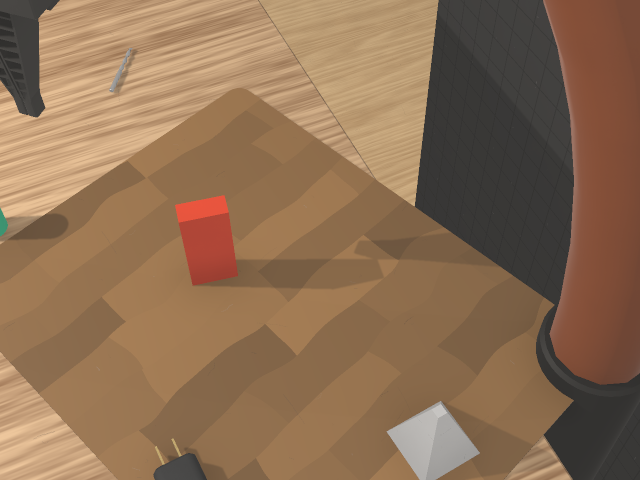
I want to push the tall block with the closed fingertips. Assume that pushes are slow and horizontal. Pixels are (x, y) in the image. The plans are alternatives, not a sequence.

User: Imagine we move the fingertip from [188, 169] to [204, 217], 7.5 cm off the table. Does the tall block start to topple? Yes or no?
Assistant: Yes

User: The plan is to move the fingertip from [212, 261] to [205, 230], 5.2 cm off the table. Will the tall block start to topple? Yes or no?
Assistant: Yes
